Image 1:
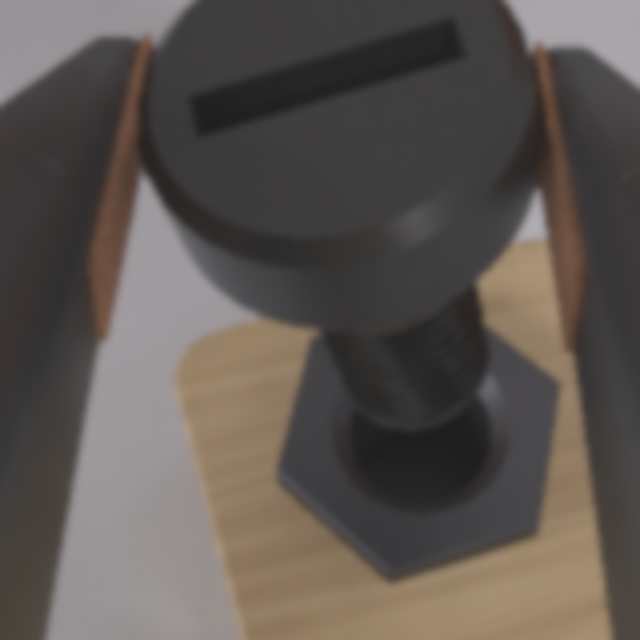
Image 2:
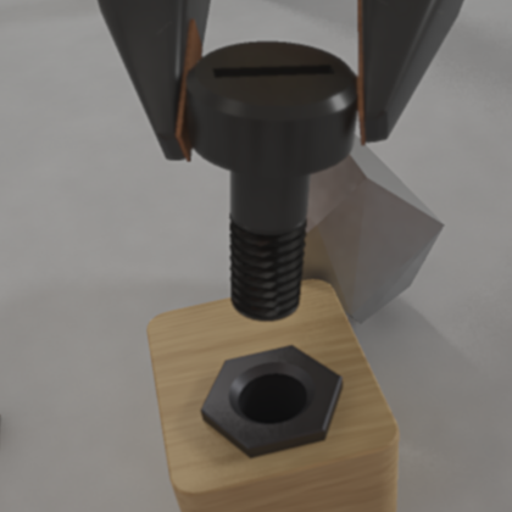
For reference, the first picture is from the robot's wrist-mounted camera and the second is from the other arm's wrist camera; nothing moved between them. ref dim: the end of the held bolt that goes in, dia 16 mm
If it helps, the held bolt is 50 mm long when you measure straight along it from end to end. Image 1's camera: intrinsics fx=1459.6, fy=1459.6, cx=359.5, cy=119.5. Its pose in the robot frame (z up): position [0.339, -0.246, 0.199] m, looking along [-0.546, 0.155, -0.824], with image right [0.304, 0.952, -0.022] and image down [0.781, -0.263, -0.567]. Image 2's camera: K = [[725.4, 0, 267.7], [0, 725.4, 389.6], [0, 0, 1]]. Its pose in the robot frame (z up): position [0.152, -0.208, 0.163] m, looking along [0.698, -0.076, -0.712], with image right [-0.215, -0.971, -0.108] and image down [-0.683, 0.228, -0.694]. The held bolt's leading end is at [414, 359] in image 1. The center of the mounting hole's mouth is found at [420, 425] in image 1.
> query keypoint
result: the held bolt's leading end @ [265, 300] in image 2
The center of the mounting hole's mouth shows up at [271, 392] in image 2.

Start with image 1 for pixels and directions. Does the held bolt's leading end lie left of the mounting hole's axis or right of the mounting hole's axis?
left
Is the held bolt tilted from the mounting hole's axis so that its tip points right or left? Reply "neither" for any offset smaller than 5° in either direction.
right
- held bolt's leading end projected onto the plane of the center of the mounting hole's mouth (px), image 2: [276, 381]
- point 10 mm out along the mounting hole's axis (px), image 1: [421, 390]
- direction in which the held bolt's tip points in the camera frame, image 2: [-0.03, 0.70, 0.72]
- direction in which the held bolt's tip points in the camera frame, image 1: [0.16, 0.55, 0.82]
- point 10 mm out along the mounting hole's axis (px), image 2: [267, 362]
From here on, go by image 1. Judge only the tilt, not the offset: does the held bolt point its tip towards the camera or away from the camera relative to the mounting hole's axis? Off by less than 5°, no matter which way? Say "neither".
neither
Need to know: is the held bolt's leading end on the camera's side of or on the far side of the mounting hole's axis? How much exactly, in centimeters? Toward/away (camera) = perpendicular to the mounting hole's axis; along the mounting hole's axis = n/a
camera's side, 0.36 cm
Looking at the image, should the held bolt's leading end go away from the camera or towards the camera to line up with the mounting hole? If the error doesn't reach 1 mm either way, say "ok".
away
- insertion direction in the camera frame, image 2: [0.11, 0.69, 0.71]
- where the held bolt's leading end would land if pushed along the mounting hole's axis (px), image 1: [413, 454]
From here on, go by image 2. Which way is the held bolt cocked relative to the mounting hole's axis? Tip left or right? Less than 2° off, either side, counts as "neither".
left
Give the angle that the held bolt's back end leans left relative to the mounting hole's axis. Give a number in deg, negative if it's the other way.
-8
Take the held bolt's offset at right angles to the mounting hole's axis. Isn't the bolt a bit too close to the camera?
No
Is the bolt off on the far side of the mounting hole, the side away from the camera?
Yes
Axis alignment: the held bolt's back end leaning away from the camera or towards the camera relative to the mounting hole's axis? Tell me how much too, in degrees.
towards, 1°
